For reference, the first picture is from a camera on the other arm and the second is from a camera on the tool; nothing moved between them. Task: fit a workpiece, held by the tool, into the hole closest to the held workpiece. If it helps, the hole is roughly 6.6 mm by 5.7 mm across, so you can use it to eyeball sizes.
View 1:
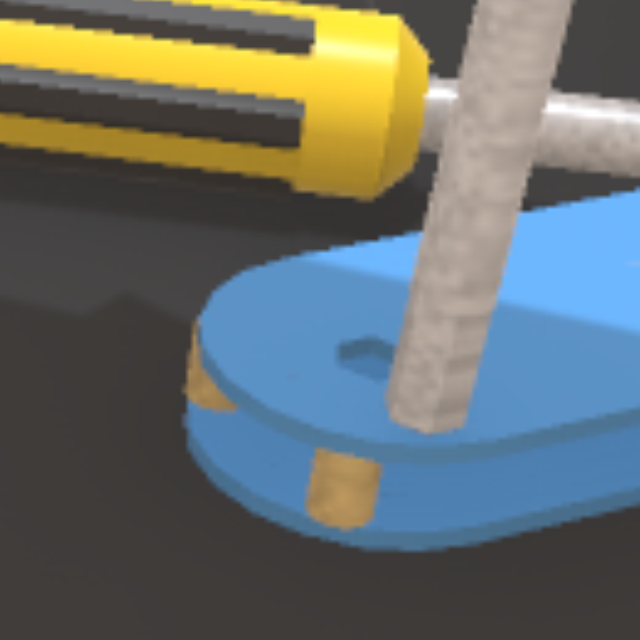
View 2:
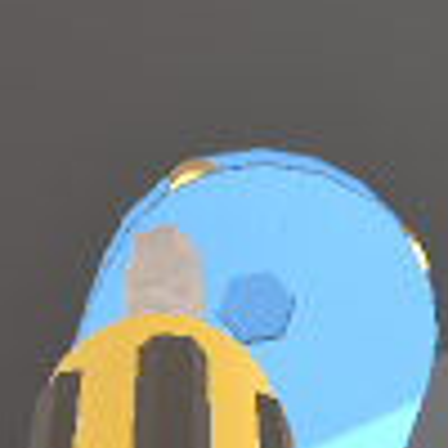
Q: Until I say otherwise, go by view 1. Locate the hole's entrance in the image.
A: [375, 358]

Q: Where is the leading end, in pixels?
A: [423, 416]

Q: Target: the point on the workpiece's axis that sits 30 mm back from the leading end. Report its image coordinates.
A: [516, 35]

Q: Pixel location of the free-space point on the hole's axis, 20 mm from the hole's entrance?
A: [419, 116]

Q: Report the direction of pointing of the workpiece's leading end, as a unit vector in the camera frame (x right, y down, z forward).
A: [-0.13, 0.82, 0.56]

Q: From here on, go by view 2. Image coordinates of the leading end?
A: [162, 257]

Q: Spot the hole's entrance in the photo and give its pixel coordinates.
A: [256, 308]

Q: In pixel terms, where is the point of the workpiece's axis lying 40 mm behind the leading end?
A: [158, 414]

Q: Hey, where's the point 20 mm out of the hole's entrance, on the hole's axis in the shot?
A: [269, 369]

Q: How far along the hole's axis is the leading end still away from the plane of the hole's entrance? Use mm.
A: 0 mm

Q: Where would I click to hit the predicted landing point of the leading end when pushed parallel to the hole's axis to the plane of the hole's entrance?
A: [162, 256]

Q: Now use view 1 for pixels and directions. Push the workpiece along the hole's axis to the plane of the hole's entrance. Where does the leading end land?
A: [422, 420]

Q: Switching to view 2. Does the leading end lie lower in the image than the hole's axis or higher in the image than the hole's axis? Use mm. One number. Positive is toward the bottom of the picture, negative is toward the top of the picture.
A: -4

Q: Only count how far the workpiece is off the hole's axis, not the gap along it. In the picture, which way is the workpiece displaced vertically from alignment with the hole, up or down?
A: Up

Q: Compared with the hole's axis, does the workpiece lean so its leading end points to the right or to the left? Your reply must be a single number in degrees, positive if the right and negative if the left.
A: 1

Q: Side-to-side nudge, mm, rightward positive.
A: 8 mm

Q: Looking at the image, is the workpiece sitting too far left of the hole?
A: Yes

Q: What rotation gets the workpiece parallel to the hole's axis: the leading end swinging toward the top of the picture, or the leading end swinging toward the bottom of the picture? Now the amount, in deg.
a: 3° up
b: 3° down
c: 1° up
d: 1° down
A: b

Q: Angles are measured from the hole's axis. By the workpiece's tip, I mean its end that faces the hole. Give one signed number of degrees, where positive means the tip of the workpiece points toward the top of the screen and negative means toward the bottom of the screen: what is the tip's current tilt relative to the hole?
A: 3

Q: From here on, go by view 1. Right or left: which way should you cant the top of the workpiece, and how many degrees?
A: Left, 3 degrees

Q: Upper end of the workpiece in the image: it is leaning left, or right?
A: right
